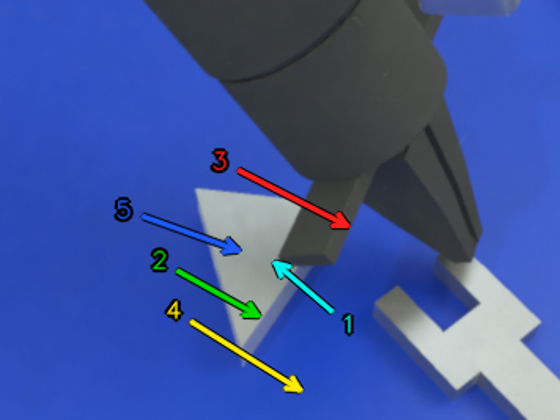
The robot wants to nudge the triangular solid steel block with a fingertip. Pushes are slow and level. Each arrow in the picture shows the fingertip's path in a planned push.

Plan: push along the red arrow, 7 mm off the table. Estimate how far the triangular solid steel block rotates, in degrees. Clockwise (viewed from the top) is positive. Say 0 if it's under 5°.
17
